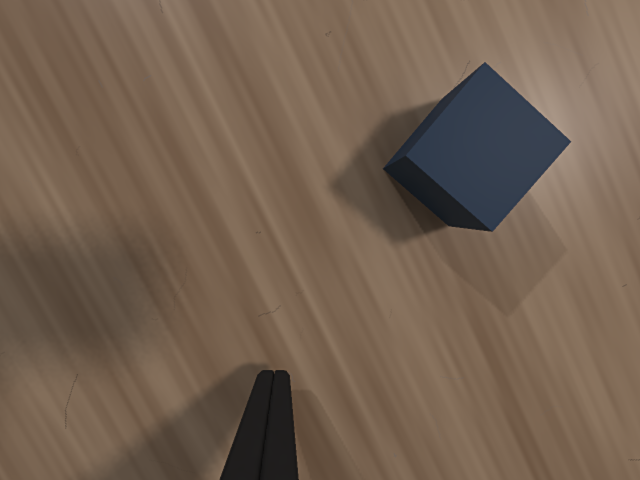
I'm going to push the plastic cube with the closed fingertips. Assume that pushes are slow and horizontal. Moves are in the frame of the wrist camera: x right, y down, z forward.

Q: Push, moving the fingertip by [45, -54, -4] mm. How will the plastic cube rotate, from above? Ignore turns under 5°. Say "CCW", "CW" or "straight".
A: straight
